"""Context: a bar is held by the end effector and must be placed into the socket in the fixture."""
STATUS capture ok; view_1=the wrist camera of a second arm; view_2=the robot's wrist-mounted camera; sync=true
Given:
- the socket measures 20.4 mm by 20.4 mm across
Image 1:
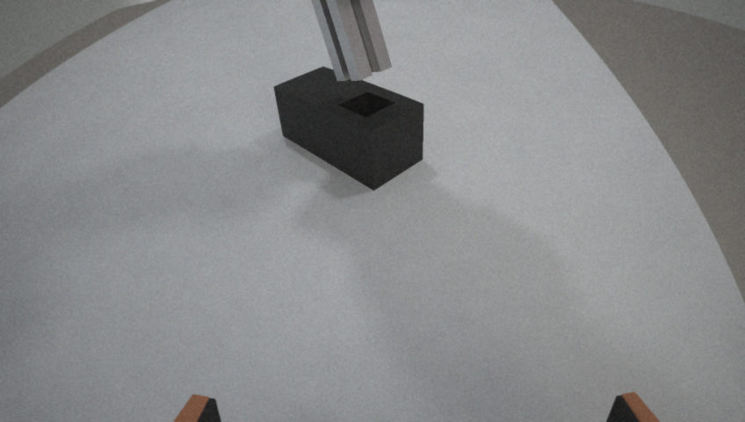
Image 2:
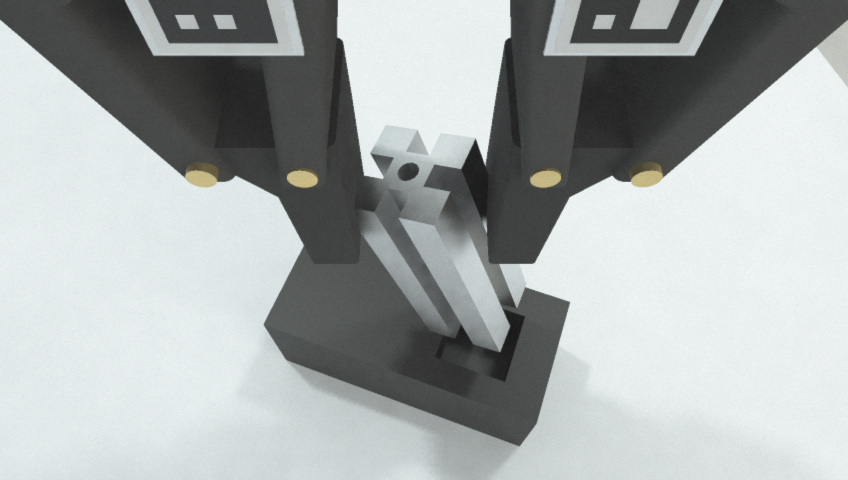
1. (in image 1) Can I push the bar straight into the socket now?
No. Tilt the bar's rear end 13° right and 12° toward the camera, pivoting on its tip. Roll it 4° counterclockwise, as seen from its rear end. Shift the bar 3.3 mm toward the camera. Then push it straight in.

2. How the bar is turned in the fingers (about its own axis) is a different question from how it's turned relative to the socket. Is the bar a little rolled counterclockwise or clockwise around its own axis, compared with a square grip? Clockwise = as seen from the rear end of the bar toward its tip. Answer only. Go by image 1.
Clockwise

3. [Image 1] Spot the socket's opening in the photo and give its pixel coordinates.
(366, 103)

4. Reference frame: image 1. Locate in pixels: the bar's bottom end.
(364, 73)

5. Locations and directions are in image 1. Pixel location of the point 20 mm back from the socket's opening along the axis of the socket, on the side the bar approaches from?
(364, 67)

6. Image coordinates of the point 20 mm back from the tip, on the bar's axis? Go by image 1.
(352, 35)

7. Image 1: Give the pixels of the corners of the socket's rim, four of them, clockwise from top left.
(338, 105), (367, 91), (395, 102), (365, 117)

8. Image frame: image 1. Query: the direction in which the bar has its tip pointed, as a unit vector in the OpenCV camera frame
[0.27, 0.84, 0.47]

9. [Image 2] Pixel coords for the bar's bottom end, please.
(478, 307)

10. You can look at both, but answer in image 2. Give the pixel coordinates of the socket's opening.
(480, 336)

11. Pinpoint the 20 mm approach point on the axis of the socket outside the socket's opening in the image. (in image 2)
(487, 310)

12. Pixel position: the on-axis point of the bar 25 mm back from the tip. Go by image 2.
(454, 261)

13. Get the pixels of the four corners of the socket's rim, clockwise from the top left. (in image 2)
(458, 293), (525, 316), (505, 382), (434, 357)

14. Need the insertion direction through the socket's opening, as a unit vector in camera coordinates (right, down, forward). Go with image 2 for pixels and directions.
[0.00, 0.47, 0.88]

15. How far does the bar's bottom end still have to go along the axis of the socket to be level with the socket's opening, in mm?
15.1 mm

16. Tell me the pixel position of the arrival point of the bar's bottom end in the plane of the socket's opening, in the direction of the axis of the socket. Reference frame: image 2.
(474, 327)

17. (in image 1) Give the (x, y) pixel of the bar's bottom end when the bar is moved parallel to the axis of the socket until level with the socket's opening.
(366, 101)

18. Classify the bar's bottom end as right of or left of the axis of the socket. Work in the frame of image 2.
Left

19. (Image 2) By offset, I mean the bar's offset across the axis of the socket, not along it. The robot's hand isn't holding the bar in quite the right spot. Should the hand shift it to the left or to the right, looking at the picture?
It should shift it to the right.
